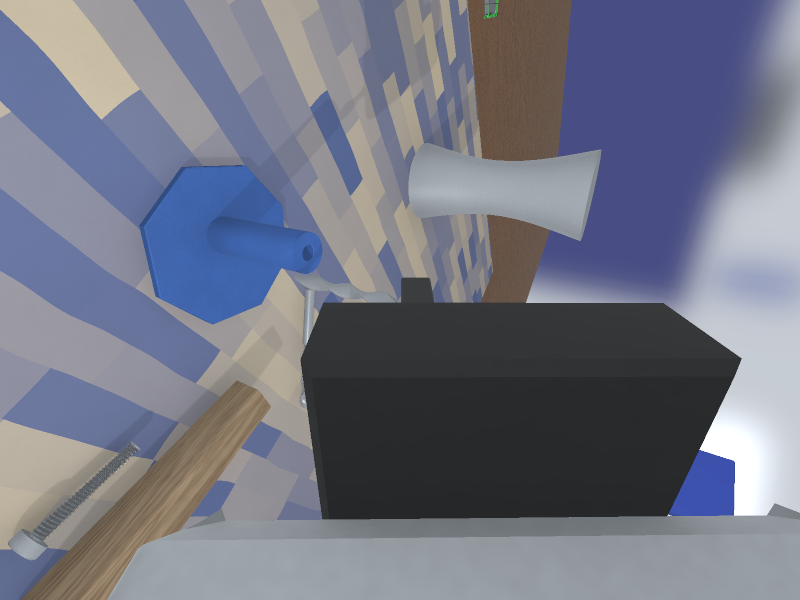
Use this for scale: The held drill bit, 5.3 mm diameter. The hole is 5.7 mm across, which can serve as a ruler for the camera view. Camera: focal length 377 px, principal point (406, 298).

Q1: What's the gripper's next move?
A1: Shift the held drill bit 10 mm up in the image and 2 mm farther from the camera. Then guide it straight in.
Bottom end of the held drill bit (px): (299, 278)
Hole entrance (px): (308, 253)
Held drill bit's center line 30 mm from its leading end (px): (370, 296)
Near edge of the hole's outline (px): (303, 251)
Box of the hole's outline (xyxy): [302, 245, 313, 261]
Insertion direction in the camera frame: [-0.88, -0.21, 0.42]
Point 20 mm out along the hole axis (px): (354, 262)
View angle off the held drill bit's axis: 49 degrees
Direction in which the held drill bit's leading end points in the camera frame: [-0.88, -0.21, 0.42]

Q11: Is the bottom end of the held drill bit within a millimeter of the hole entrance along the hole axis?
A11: Yes
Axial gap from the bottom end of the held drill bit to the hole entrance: 0 mm
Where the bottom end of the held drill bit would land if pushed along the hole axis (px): (299, 278)
